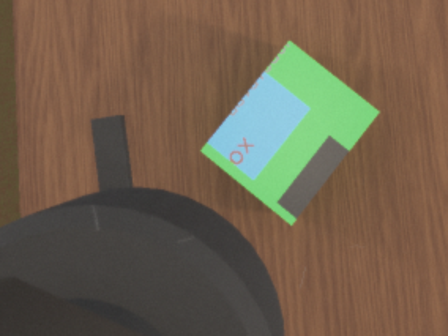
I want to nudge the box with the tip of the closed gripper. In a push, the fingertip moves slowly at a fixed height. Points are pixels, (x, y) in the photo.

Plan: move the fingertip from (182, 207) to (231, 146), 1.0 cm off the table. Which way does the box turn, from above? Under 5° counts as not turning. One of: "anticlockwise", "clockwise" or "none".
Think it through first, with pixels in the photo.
In the photo, it goes mostly up.
The center of mass is at (290, 130).
The push's line passes left of the center of mass.
Pushing up, left of the center of mass, turns it clockwise.
Answer: clockwise
